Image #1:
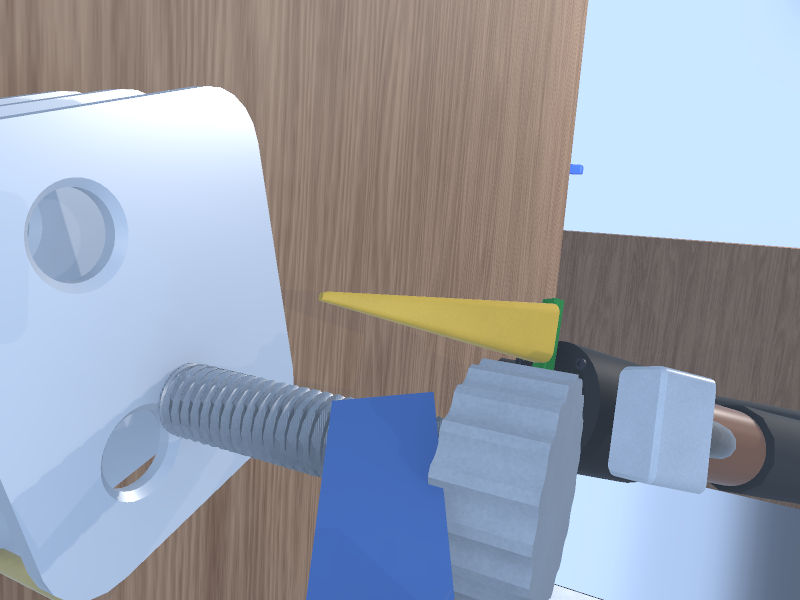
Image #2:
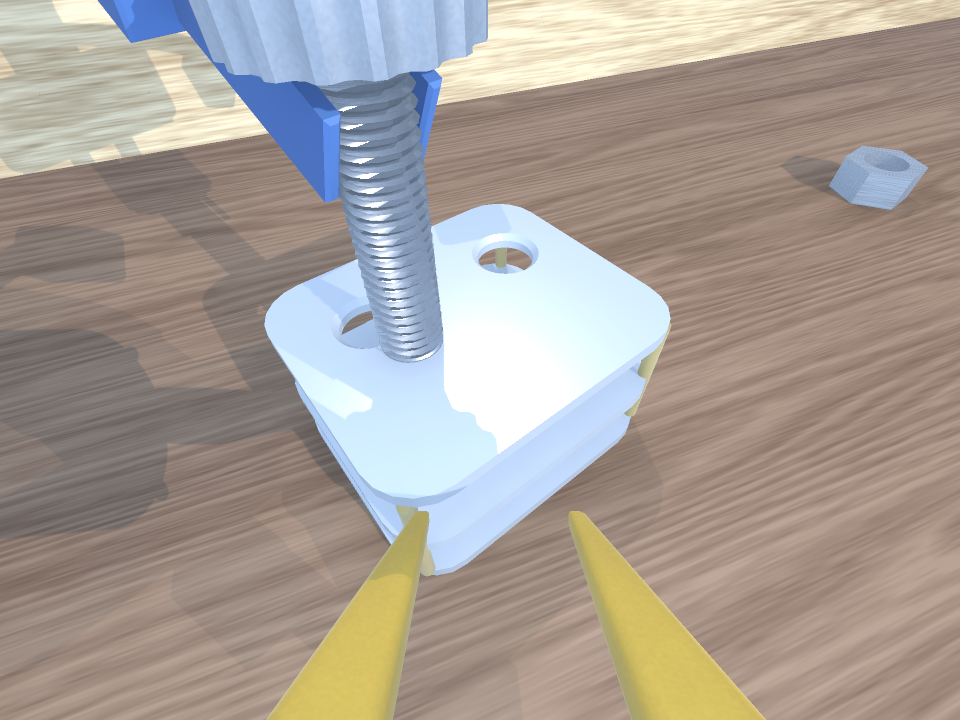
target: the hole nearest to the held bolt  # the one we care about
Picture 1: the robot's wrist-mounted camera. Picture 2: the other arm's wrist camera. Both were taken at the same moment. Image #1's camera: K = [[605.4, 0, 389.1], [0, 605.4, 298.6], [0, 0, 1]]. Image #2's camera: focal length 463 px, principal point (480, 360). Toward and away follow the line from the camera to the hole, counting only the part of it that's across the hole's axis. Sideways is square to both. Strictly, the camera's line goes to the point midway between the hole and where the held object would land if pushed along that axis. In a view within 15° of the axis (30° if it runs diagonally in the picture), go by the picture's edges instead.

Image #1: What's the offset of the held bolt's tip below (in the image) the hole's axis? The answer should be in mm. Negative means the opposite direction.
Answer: -15.7
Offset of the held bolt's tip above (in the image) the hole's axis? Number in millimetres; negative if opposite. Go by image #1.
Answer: 15.7
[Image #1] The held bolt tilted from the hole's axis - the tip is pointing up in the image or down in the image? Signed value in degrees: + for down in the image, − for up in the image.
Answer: 0
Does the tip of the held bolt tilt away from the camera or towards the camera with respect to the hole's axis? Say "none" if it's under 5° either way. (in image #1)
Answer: none
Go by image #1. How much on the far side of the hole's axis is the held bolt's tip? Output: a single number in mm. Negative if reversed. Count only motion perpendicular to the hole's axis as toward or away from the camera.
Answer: 7.0
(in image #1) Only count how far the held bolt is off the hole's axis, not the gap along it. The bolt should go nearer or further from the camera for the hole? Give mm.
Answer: Nearer, 7.0 mm.
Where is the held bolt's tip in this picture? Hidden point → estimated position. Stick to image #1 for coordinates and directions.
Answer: (184, 398)
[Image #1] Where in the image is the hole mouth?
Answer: (143, 452)
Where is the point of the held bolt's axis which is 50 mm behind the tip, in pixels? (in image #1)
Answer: (347, 440)
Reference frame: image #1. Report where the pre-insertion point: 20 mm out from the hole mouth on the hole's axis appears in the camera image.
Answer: (204, 472)
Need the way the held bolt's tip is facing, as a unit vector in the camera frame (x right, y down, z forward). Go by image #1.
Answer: [-0.89, -0.12, 0.43]
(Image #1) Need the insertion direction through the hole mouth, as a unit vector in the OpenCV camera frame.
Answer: [-0.89, -0.13, 0.43]
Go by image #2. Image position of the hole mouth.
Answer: (369, 320)
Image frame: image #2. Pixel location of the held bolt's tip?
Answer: (412, 340)
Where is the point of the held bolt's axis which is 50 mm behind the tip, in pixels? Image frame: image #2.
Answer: (383, 188)
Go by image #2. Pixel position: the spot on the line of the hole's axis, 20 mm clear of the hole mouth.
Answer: (355, 270)
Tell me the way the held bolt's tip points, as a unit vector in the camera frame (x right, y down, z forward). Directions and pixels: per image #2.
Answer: [0.02, 0.65, 0.76]
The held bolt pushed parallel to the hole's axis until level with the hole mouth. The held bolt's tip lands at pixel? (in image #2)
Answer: (412, 340)
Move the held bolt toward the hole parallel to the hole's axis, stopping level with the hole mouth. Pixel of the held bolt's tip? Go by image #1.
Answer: (184, 398)
